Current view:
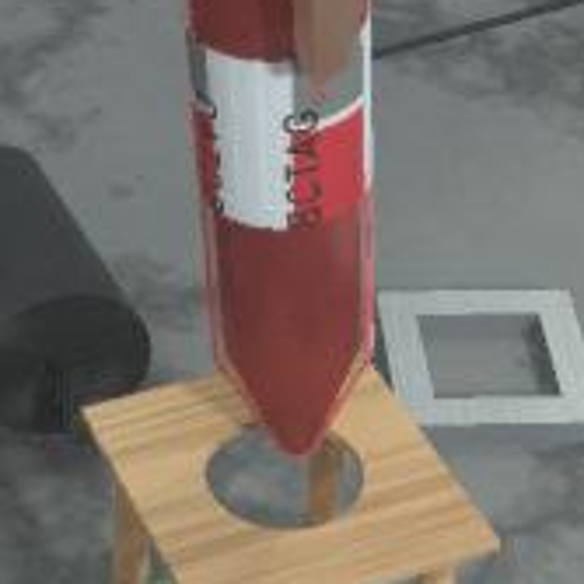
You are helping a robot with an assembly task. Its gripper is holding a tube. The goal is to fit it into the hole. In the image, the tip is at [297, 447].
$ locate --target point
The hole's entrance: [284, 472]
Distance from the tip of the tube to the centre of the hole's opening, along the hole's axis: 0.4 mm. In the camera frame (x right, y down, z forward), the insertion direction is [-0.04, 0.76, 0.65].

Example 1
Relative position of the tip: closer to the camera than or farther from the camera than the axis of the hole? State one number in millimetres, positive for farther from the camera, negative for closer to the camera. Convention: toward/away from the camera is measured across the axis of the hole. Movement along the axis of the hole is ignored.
5

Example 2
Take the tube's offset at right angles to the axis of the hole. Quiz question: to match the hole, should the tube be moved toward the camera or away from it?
Toward it

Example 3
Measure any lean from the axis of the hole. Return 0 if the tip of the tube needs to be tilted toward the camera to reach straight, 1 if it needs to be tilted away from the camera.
0

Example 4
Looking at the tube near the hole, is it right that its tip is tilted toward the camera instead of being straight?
No

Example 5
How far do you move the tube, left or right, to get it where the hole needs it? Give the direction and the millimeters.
1 mm left

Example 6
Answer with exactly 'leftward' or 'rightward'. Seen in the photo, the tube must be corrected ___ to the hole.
leftward

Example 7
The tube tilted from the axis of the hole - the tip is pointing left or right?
Right

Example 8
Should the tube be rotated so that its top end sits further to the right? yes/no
yes
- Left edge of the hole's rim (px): [204, 466]
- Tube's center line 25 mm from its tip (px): [290, 310]
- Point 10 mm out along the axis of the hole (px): [288, 418]
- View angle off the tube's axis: 45°
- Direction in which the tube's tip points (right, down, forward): [0.05, 0.74, 0.67]
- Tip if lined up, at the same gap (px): [284, 470]
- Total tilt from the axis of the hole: 5°
